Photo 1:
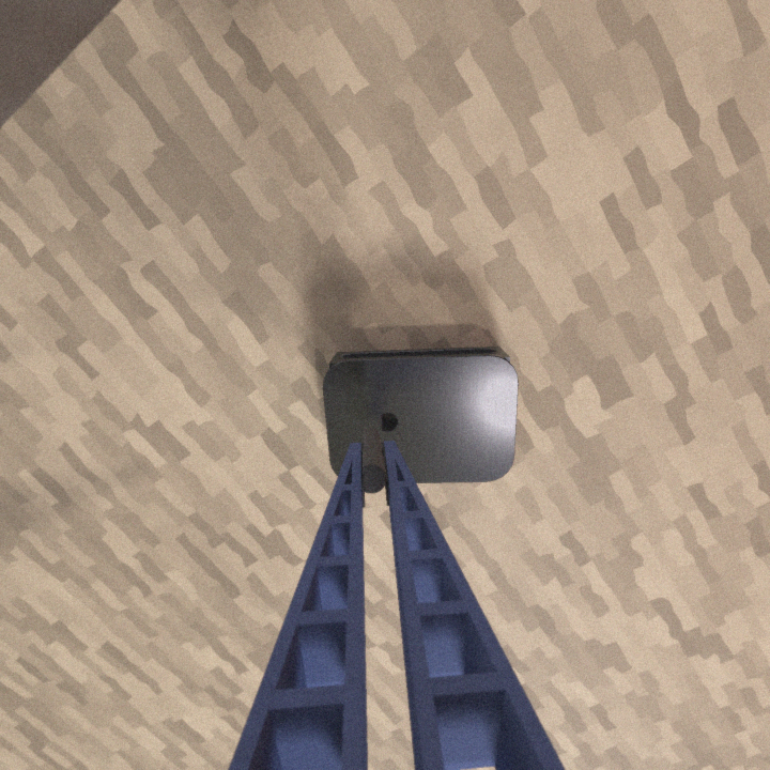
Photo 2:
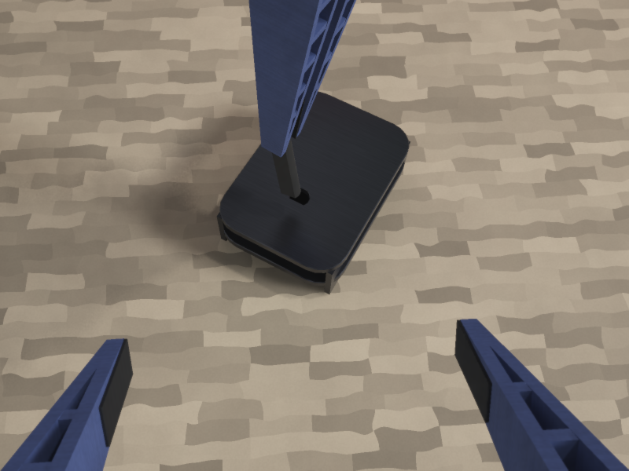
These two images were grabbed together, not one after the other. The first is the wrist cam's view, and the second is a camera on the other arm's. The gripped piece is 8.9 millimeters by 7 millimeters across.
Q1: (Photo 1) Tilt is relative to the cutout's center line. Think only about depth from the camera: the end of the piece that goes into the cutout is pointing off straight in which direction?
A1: Away from the camera
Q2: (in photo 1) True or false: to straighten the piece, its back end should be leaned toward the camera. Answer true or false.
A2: false
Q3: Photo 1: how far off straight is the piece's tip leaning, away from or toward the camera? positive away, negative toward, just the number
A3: +13°
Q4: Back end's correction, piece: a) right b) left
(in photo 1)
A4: b
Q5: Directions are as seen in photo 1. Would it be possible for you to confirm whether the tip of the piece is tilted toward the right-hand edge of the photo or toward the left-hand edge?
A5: It is tilted toward the left-hand edge.
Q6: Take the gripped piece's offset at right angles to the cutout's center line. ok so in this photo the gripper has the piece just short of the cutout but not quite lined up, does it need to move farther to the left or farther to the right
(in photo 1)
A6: farther to the right
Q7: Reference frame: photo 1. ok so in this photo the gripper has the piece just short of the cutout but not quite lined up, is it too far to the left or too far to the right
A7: too far to the left
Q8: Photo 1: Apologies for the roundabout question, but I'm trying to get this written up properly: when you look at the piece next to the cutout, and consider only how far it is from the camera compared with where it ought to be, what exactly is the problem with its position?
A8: It's too far from the camera
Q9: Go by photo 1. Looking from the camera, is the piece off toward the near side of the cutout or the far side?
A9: Far side
